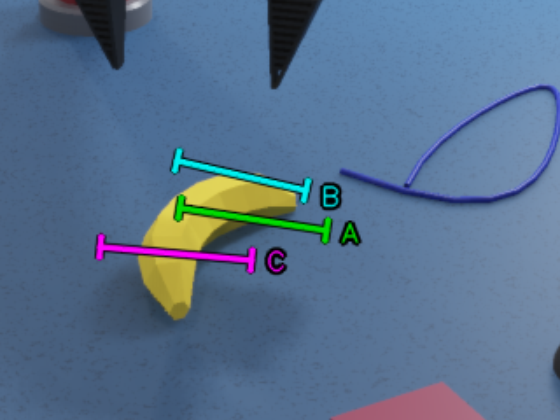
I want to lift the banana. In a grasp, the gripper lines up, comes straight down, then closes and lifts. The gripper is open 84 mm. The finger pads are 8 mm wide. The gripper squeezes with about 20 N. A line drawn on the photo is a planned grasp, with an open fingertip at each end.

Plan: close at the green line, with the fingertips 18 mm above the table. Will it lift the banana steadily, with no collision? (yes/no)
no
